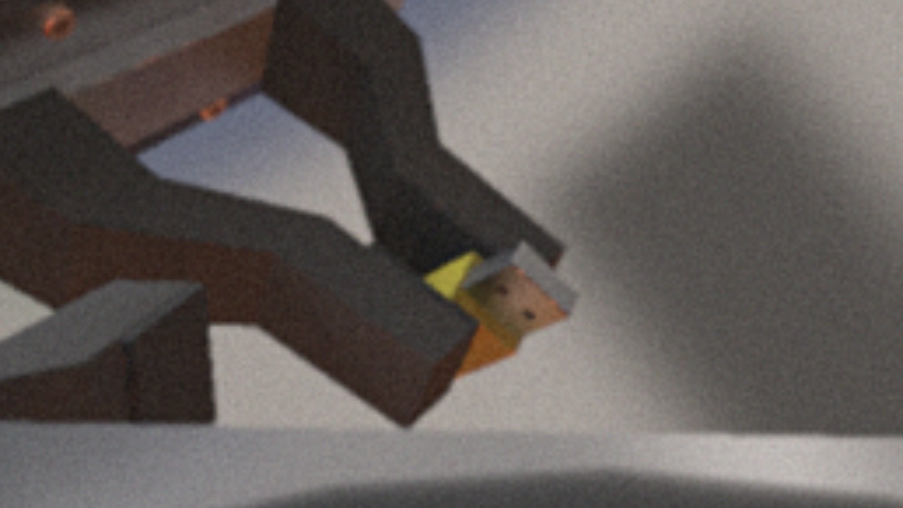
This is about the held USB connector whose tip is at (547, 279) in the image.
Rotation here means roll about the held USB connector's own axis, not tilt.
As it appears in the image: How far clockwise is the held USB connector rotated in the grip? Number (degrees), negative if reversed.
-17
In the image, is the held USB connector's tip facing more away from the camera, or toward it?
toward
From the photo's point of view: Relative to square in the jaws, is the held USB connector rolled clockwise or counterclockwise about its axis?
counterclockwise
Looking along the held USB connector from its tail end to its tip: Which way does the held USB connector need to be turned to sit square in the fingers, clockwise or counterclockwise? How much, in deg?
counterclockwise, 17°
